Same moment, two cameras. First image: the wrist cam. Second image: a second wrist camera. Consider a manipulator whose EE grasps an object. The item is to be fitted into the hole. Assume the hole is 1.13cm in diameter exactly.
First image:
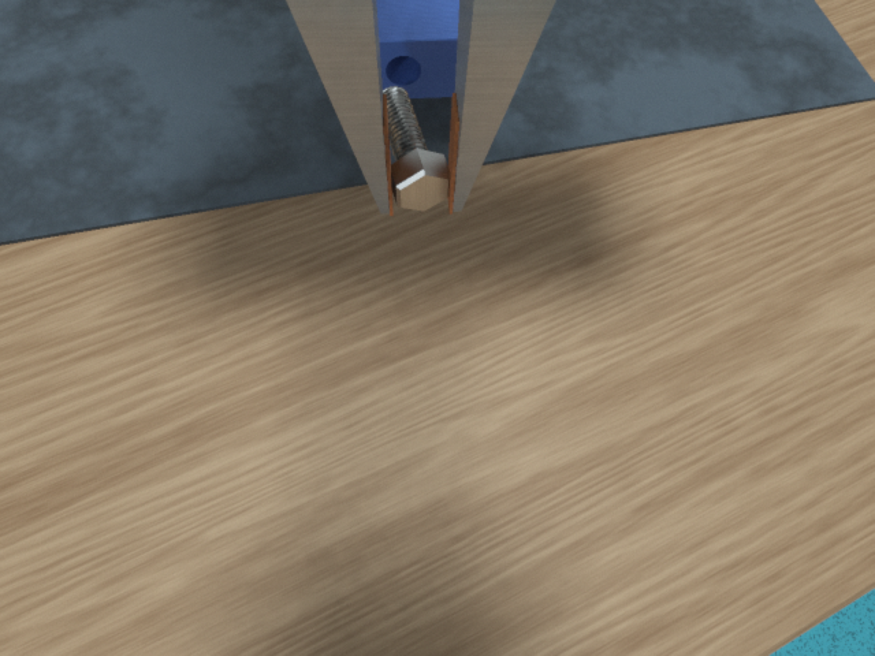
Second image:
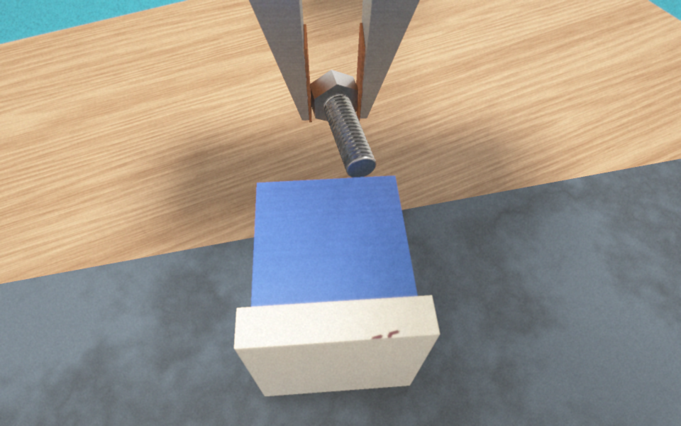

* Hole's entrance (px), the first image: (403, 71)
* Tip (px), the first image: (392, 98)
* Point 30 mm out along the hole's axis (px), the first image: (408, 145)
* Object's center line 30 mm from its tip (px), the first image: (417, 173)
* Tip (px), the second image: (361, 168)
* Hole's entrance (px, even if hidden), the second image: (352, 200)
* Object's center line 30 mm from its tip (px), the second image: (336, 102)
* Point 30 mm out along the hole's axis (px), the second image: (344, 127)
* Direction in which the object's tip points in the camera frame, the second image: [0.27, 0.81, -0.52]
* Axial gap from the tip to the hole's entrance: 12 mm
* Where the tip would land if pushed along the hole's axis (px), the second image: (365, 199)
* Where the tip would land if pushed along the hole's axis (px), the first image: (390, 71)
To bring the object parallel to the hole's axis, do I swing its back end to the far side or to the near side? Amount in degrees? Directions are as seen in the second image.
Far side, 3 degrees
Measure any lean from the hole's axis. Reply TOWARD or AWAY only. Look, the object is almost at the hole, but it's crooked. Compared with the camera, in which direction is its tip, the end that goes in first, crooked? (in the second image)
AWAY
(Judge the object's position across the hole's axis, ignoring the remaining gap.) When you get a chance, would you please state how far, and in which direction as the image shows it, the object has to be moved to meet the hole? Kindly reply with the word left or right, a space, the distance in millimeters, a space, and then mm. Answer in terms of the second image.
left 4 mm
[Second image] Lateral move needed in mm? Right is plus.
-4 mm
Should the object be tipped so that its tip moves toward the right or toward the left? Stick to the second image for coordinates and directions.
Its tip should move toward the left.
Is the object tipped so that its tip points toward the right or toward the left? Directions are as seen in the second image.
Its tip points toward the right.
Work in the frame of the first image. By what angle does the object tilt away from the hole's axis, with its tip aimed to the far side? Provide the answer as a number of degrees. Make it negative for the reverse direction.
1
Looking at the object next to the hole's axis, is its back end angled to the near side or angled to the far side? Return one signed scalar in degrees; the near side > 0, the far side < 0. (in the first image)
1
